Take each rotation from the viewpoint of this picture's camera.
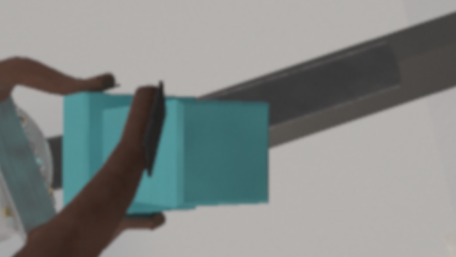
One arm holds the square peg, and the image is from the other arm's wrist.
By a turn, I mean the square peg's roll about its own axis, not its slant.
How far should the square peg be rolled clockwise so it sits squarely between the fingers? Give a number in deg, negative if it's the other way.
-21.3
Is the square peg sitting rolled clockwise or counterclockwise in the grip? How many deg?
Clockwise, 21.3°
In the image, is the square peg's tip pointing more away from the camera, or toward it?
Toward
